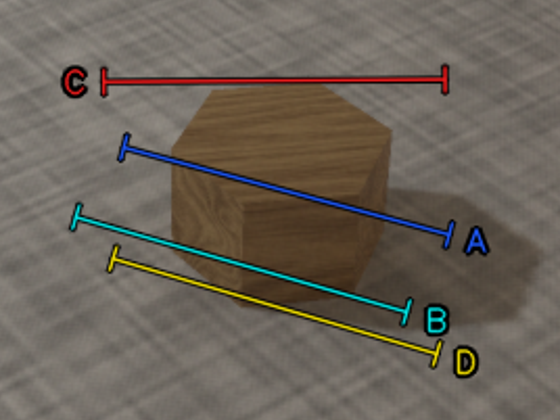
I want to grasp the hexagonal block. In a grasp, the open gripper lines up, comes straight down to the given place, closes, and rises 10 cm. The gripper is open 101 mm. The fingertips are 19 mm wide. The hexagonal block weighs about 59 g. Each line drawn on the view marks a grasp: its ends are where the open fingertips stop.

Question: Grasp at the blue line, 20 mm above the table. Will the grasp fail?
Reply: No.
